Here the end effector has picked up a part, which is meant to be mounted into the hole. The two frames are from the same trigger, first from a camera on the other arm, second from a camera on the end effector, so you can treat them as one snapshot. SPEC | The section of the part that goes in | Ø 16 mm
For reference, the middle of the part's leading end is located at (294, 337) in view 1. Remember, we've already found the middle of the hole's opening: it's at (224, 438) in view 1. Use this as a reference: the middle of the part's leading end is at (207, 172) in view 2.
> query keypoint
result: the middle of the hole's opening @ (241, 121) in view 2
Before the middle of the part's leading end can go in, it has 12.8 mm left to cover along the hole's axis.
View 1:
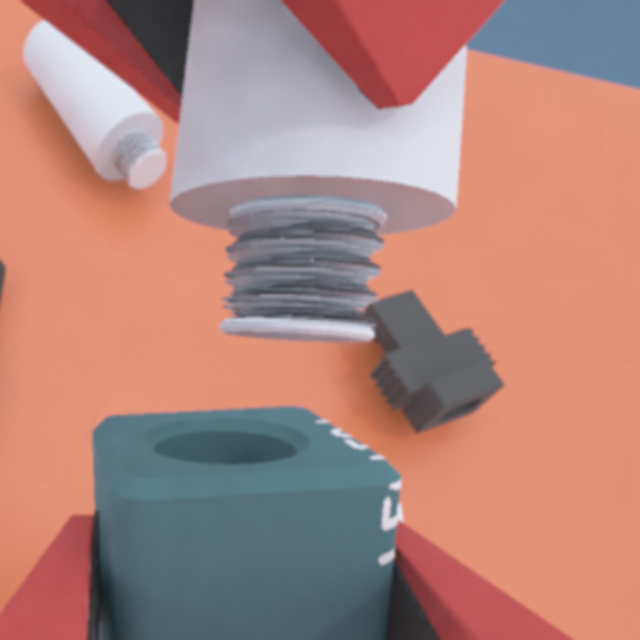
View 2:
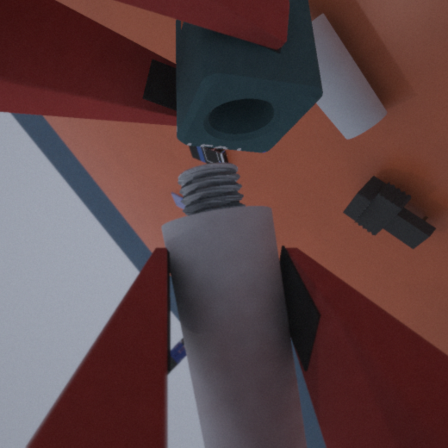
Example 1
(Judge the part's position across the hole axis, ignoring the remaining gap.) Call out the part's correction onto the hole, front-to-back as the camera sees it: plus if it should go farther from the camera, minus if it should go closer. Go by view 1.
+6 mm
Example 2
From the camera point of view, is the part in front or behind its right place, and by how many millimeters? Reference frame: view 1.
In front, 6 mm
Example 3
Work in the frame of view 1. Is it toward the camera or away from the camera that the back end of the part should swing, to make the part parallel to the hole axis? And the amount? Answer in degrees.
toward, 11°
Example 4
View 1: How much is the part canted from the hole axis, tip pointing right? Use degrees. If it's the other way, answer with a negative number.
-3
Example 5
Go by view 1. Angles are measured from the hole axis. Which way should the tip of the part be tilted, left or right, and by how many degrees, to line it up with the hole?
Right, 3 degrees
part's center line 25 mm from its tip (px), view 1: (318, 80)
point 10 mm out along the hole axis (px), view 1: (226, 353)
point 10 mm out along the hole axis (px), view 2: (243, 156)
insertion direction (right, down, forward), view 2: [0.00, -0.95, 0.32]
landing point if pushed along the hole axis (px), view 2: (205, 128)
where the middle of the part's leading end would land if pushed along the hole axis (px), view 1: (288, 456)
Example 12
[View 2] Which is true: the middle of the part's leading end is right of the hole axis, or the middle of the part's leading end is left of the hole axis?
left
